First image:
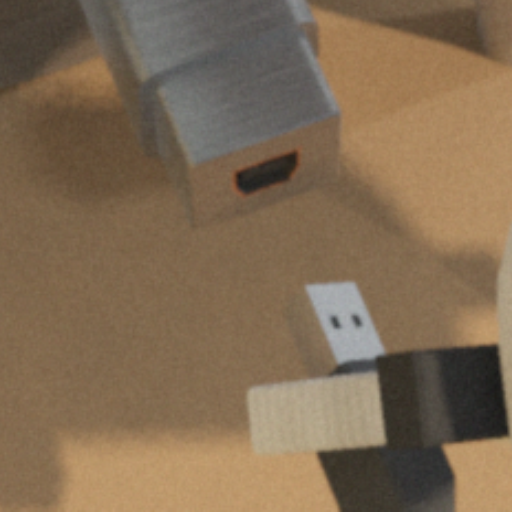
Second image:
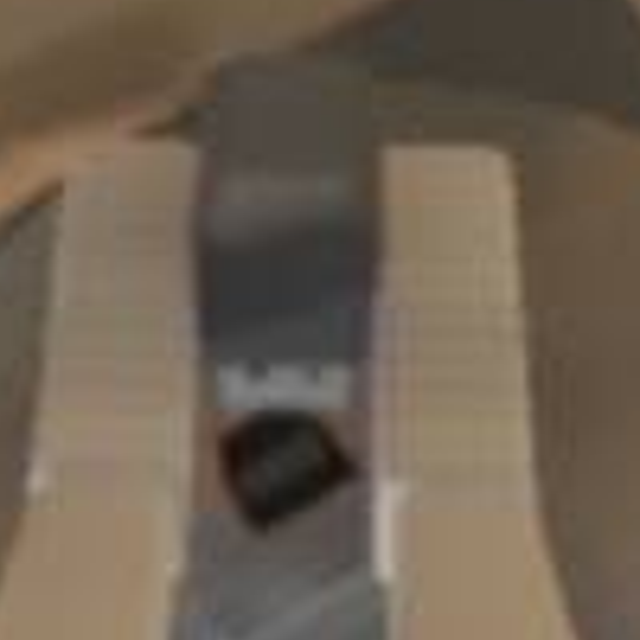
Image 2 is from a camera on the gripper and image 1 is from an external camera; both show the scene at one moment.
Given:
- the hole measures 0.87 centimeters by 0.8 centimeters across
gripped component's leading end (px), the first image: [314, 297]
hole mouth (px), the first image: [266, 174]
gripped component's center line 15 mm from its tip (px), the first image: [358, 401]
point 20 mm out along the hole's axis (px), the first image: [325, 306]
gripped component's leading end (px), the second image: [285, 356]
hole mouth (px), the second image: [279, 461]
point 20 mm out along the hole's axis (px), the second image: [277, 355]
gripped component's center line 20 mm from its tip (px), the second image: [288, 226]
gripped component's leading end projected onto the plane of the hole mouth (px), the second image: [286, 452]
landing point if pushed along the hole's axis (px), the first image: [261, 177]
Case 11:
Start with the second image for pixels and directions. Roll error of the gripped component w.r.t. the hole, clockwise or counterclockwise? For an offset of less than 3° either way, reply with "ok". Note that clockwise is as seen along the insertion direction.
clockwise
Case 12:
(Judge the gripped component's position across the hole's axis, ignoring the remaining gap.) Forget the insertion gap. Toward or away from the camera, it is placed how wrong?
Too far away from the camera
